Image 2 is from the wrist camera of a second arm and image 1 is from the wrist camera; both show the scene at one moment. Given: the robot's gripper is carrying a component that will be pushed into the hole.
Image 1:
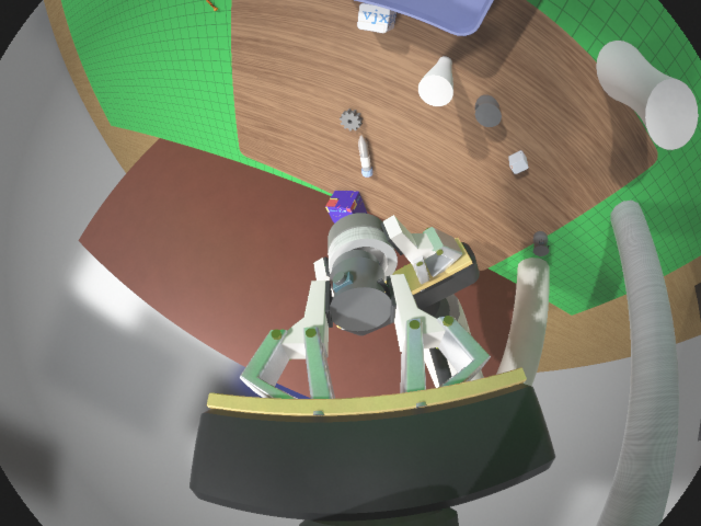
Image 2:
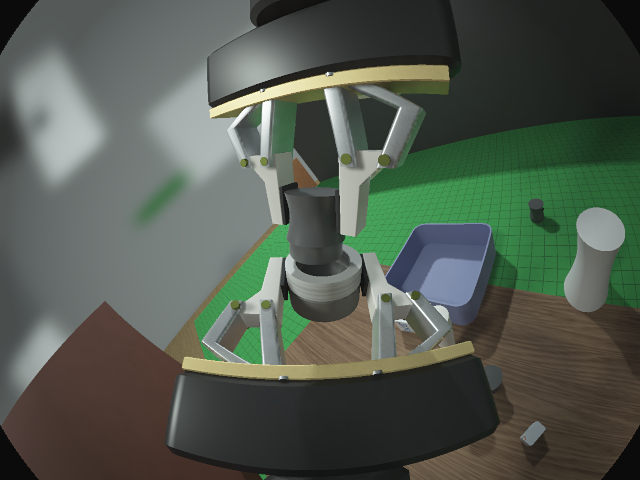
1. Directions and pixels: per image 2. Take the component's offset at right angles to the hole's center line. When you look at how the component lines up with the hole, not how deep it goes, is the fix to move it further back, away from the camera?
No

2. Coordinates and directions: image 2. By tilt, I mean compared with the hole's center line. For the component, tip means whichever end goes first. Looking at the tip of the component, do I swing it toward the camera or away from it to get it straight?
Away

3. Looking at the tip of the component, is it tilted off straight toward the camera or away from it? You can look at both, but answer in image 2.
Toward

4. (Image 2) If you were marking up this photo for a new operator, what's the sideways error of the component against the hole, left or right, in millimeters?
Left, 3.7 mm

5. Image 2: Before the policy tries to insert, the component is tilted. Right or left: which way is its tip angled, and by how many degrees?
Left, 2 degrees

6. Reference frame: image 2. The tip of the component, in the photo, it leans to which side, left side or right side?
left
